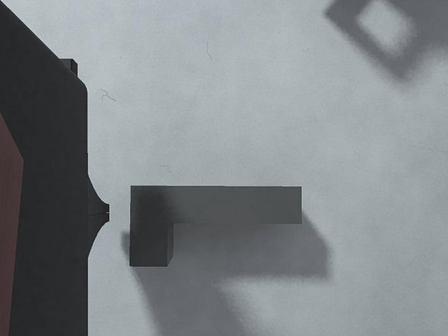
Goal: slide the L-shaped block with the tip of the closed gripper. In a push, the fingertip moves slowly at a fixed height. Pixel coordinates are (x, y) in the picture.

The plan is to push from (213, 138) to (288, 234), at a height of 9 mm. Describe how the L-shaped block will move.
It slides, and turns clockwise by about 30° (seen from above).
